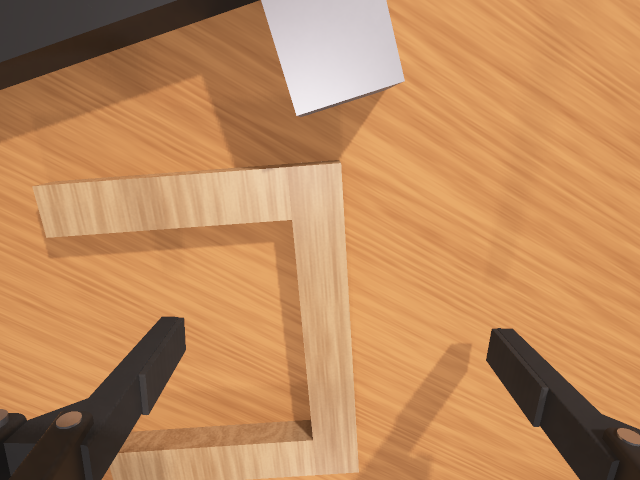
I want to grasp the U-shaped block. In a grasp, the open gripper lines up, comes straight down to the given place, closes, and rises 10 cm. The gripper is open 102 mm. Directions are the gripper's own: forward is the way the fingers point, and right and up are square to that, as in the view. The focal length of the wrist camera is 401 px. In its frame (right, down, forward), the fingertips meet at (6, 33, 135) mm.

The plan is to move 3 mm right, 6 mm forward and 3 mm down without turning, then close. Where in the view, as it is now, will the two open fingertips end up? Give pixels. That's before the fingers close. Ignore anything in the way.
(200, 333) and (488, 342)

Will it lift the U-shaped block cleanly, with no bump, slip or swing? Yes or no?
Yes
